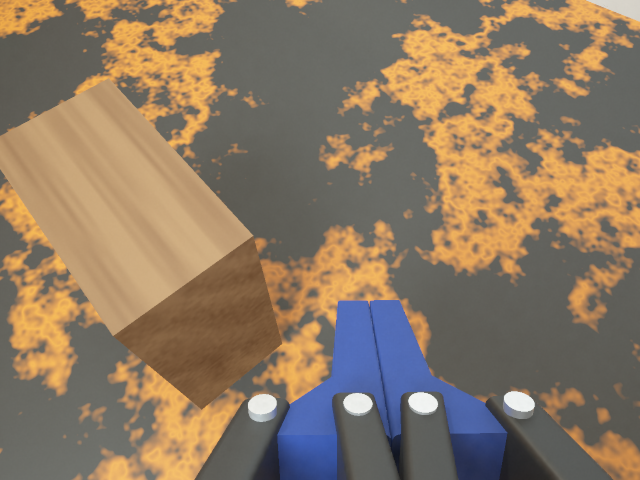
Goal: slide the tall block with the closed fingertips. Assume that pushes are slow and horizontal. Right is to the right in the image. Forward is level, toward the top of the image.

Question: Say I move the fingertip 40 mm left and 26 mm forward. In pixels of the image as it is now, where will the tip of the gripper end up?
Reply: (209, 238)

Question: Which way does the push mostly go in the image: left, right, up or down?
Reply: left

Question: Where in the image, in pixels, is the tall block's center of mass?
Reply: (160, 262)

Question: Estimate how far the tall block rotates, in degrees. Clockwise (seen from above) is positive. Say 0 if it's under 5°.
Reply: -11

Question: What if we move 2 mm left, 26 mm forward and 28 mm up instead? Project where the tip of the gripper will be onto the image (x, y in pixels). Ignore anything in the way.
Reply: (360, 172)
